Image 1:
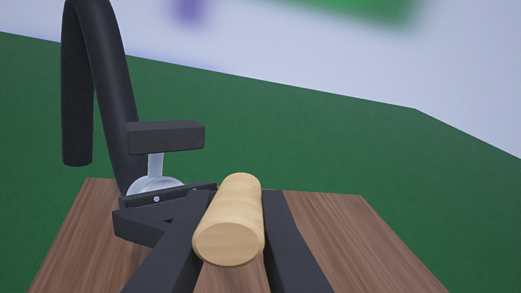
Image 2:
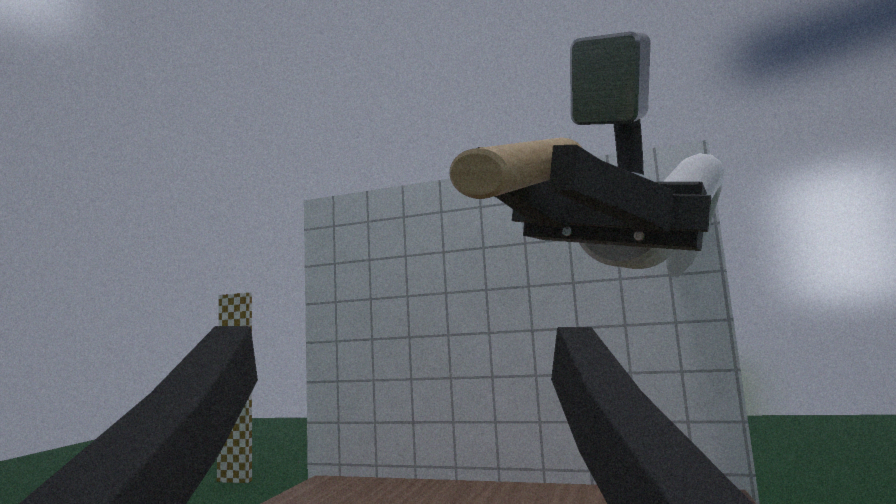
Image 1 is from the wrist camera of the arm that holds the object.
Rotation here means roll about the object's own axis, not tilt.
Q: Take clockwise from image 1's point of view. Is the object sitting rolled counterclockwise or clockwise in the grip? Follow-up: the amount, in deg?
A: 0°
